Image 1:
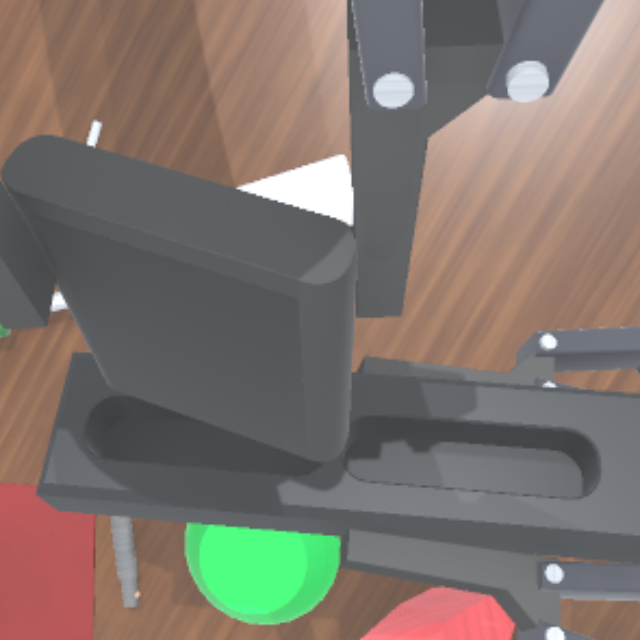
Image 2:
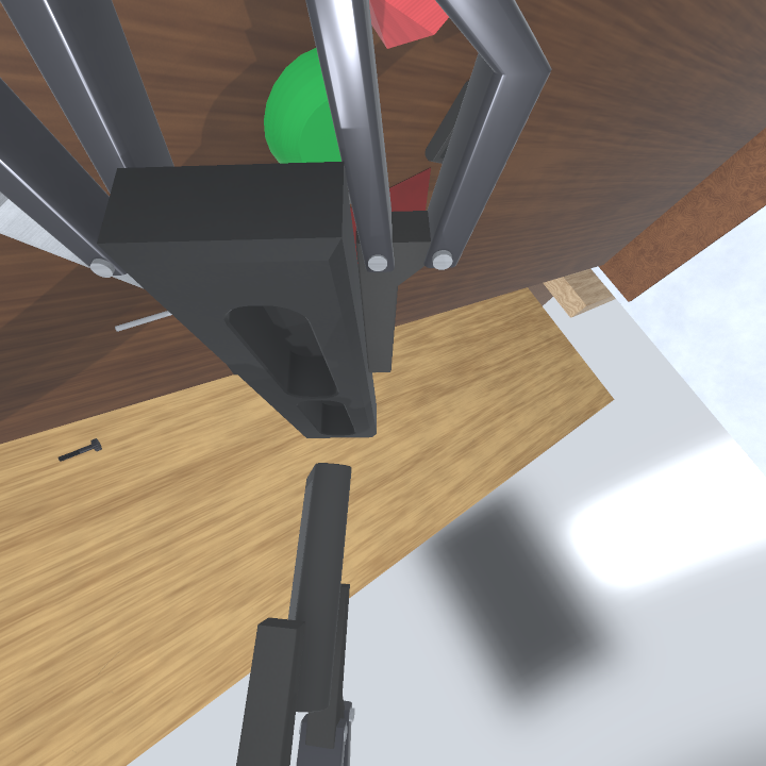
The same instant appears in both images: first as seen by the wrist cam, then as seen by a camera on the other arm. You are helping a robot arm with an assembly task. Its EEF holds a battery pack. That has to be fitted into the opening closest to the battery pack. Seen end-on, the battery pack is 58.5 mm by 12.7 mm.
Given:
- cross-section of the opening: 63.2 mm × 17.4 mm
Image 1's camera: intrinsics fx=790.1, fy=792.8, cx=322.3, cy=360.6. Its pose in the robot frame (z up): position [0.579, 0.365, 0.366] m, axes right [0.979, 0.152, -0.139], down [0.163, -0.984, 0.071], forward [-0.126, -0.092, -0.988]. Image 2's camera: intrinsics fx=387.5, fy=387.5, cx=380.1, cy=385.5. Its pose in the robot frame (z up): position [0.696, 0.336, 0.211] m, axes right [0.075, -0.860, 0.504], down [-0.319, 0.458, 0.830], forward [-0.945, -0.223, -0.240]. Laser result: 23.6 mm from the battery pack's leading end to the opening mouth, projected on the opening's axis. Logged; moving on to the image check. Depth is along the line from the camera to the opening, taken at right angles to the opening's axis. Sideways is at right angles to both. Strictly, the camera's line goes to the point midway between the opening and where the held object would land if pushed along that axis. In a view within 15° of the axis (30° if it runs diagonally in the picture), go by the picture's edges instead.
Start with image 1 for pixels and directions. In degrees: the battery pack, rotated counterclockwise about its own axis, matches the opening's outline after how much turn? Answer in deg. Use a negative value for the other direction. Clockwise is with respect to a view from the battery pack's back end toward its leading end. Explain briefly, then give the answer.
Across its leading end, its midline runs from (110, 361) to (345, 443)
Matched to the opening, that would run from (98, 390) to (352, 413)
So it's rolled about 15° clockwise
Final answer: 15
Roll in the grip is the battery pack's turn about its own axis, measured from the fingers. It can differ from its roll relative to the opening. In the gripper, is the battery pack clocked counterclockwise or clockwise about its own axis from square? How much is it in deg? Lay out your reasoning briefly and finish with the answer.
Across its leading end, its midline runs from (110, 361) to (345, 443)
Square in the fingers, that would run from (96, 402) to (353, 400)
So it's rolled about 21° clockwise
Final answer: clockwise, 21°
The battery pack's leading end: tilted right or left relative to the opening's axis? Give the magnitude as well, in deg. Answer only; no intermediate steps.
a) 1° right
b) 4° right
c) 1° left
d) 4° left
d
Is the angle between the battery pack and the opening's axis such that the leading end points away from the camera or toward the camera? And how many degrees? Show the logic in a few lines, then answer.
If it were straight, the battery pack would be seen about 24° from end-on
It's seen about 28° from end-on
Its back end leans 28 - 24 = 4° away from the camera, so its leading end points toward the camera
Final answer: toward, 4°
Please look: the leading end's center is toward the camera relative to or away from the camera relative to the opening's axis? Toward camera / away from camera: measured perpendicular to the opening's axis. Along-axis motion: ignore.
toward
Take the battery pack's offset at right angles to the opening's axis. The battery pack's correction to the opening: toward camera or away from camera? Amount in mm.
Away from camera, 4.8 mm.
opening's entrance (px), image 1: (205, 433)
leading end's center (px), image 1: (224, 401)
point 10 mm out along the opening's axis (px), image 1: (198, 419)
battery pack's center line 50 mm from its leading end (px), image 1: (190, 270)
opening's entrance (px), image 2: (330, 421)
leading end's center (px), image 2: (326, 473)
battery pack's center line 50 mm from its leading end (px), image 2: (309, 616)
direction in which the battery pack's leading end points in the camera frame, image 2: [0.07, -0.94, 0.34]
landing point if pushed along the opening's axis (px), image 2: (328, 416)
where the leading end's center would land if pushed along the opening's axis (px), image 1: (239, 437)
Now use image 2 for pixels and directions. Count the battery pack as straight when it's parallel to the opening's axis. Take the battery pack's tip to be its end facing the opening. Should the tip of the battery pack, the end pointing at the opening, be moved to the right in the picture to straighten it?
No
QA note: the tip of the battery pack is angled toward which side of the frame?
Right
